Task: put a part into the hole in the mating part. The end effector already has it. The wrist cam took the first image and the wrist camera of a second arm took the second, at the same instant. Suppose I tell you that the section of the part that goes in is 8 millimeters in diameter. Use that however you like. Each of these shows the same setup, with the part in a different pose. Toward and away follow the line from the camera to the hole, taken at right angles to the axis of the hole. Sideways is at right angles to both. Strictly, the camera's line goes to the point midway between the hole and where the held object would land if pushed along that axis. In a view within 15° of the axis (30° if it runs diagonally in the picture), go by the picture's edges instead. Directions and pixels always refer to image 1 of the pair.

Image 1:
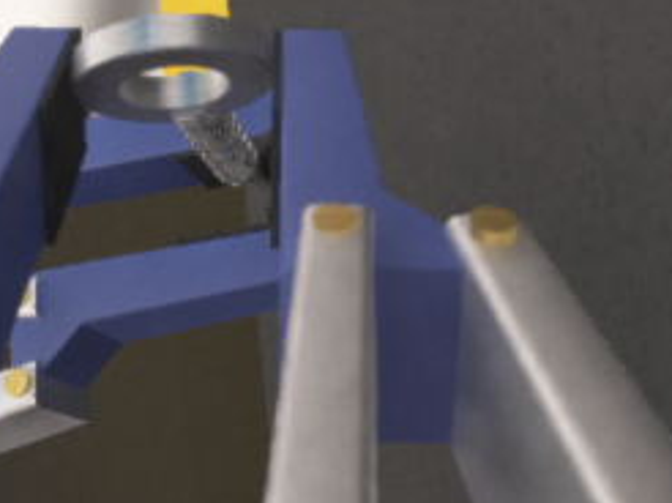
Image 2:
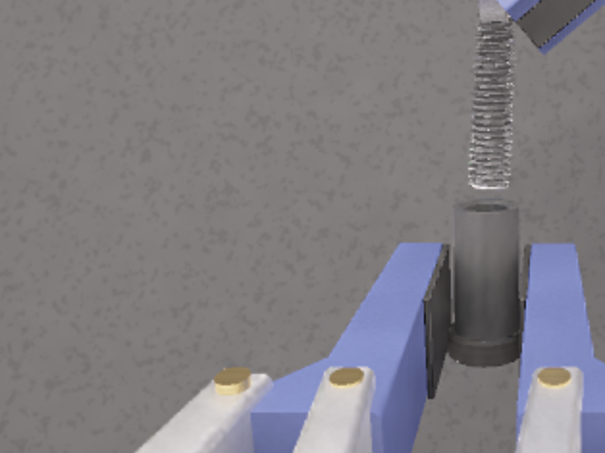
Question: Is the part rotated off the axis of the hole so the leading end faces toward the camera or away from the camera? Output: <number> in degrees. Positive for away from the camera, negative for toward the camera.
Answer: 3
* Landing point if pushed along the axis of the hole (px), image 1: (241, 173)

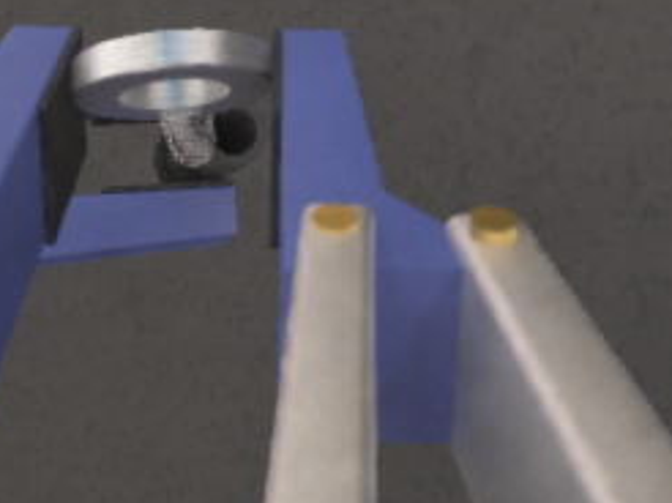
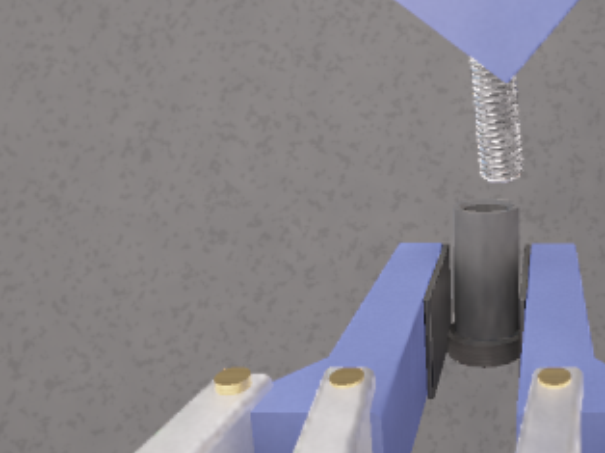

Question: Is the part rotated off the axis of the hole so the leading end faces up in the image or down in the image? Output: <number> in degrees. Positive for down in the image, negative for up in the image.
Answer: 0

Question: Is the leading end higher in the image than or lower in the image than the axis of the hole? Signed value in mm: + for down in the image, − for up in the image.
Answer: 5
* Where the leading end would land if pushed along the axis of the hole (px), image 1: (180, 153)
